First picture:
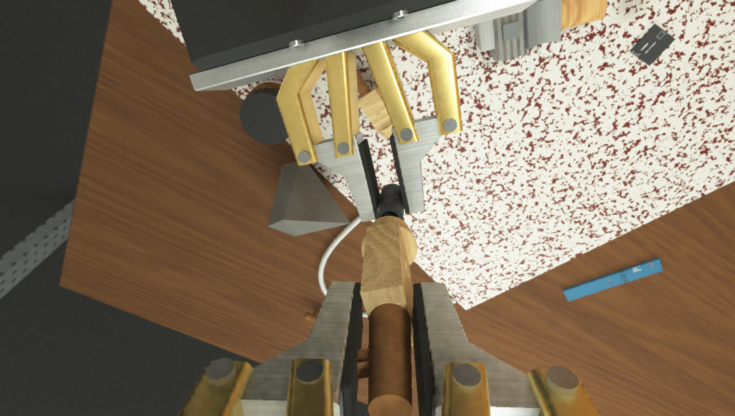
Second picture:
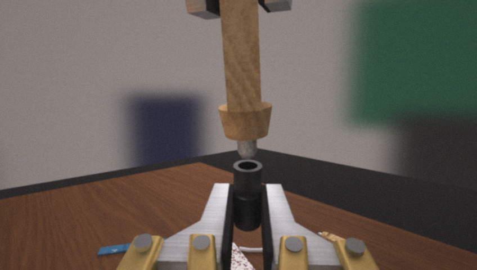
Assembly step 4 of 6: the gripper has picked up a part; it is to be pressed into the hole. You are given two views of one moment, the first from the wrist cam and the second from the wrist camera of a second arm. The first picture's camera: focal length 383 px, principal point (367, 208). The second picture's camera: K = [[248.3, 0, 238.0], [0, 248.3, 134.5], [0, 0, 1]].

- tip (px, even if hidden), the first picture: (389, 223)
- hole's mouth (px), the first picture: (389, 219)
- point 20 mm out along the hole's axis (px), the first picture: (386, 248)
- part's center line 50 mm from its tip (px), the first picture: (389, 322)
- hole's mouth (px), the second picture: (247, 165)
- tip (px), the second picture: (247, 157)
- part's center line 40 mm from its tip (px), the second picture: (240, 30)
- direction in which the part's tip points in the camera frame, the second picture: [0.06, 0.96, 0.29]
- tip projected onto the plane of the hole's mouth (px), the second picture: (247, 165)
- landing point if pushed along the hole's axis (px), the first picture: (389, 219)
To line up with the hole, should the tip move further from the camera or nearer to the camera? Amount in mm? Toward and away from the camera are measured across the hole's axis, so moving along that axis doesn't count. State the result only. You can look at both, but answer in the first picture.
0.0 mm
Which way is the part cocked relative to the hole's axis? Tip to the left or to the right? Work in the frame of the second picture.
right
